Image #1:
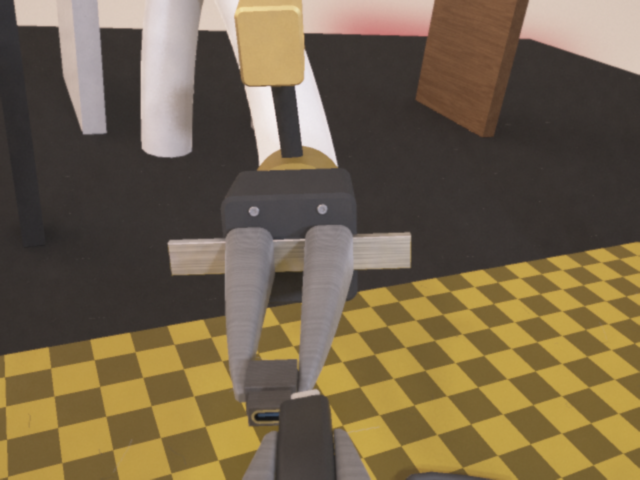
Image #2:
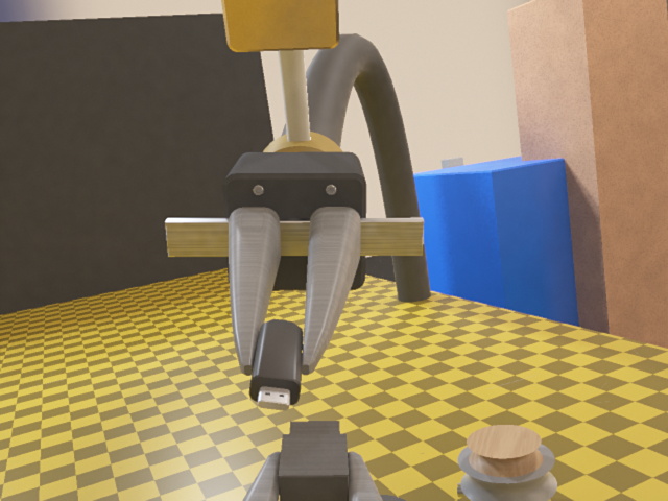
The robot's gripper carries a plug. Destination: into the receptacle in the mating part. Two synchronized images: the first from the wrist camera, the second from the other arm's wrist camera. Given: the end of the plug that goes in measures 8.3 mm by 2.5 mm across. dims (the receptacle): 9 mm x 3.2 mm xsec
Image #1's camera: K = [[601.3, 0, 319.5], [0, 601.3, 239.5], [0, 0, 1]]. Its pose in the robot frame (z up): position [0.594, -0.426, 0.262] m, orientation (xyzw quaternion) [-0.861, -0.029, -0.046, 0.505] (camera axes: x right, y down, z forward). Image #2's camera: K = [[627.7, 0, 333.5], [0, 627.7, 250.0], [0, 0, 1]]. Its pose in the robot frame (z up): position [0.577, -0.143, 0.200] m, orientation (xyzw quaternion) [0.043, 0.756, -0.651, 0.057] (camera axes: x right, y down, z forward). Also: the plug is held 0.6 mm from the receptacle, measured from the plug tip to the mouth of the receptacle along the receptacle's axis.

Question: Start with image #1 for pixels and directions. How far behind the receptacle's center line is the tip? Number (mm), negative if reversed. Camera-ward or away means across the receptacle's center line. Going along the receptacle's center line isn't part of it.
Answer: -8
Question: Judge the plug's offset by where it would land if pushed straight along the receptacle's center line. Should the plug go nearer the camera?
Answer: No
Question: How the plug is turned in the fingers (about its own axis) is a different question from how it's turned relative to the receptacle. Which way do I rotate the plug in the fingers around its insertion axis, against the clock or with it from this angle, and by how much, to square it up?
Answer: With the clock, 9°
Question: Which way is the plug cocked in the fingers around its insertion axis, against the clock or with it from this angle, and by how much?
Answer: Against the clock, 9°
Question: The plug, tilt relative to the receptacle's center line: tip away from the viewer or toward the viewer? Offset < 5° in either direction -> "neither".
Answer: neither
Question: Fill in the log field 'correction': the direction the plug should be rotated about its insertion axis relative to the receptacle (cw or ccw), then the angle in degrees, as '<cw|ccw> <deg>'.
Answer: cw 9
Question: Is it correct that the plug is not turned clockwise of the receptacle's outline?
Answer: Yes
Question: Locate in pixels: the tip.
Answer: (305,394)
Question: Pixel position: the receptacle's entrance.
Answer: (269,416)
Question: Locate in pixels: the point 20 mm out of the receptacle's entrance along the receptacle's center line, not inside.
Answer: (264,463)
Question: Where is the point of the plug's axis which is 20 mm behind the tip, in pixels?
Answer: (305,439)
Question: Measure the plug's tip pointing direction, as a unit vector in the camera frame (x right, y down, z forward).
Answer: [-0.03, -0.32, 0.95]
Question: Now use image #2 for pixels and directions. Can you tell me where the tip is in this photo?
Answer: (273,405)
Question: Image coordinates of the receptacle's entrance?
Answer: (315,431)
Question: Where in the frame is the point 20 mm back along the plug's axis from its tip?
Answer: (277,367)
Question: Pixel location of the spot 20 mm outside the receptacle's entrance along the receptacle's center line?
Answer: (316,390)
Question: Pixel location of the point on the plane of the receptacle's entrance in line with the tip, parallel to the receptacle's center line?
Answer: (273,407)
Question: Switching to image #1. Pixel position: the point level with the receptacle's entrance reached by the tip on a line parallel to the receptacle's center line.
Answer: (305,393)
